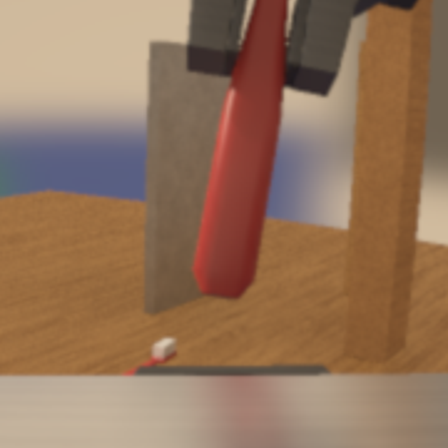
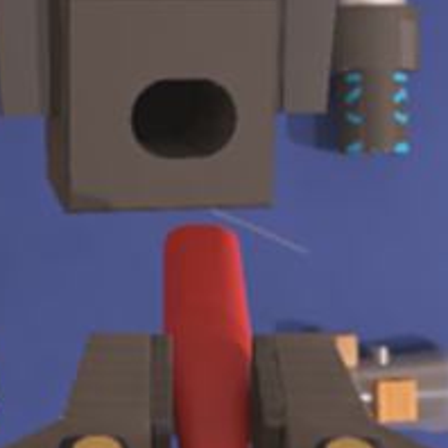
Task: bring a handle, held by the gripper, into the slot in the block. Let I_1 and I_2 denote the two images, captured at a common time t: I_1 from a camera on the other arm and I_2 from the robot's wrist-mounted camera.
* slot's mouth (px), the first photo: [223, 380]
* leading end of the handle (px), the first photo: [220, 296]
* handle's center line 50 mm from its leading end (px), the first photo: [262, 53]
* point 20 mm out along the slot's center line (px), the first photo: [223, 258]
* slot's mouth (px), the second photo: [184, 118]
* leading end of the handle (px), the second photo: [199, 236]
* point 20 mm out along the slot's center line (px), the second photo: [211, 134]
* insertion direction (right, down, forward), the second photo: [-0.20, -0.17, 0.96]
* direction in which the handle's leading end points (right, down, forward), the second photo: [-0.02, -0.37, 0.93]
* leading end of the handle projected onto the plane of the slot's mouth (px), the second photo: [183, 219]
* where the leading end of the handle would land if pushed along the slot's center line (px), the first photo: [220, 363]
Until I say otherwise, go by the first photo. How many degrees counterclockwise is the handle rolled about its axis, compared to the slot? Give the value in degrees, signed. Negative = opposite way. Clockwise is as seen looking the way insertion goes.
1
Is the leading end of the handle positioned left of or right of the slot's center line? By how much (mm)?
left, 1 mm
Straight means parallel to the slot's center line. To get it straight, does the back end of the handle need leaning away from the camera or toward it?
Toward the camera
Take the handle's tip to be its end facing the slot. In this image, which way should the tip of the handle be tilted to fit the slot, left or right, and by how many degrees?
Right, 10 degrees
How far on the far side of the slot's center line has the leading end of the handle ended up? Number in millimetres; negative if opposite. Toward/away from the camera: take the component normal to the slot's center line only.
17
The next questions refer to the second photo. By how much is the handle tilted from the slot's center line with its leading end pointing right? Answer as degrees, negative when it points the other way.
10
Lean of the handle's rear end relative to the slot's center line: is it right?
no
